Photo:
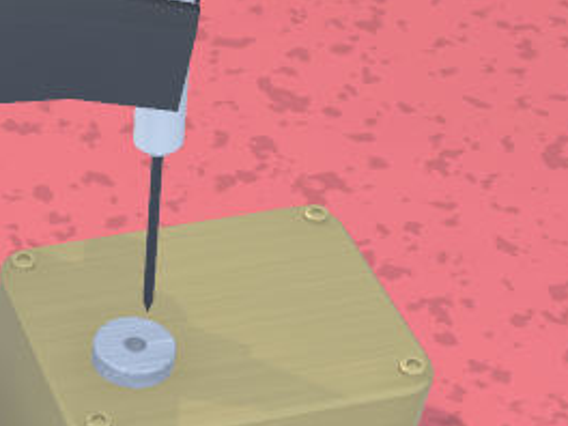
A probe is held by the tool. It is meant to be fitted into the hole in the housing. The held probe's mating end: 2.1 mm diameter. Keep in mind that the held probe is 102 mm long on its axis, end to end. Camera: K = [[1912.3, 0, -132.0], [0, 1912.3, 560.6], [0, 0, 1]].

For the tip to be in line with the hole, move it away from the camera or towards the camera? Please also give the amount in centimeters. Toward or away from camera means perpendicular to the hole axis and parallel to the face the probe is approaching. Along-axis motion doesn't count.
Away, 0.03 cm
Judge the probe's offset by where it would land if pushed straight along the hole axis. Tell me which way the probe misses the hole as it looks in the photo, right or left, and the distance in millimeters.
Right, 1.4 millimeters
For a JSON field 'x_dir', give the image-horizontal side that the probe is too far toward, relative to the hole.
right
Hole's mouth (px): (135, 343)
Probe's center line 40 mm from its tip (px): (158, 141)
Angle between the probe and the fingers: 82°
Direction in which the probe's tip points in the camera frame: [0.06, 0.66, 0.75]
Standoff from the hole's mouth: 0.90 cm
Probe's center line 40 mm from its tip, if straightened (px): (174, 142)
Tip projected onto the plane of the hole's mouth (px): (141, 345)
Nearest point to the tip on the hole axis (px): (140, 309)
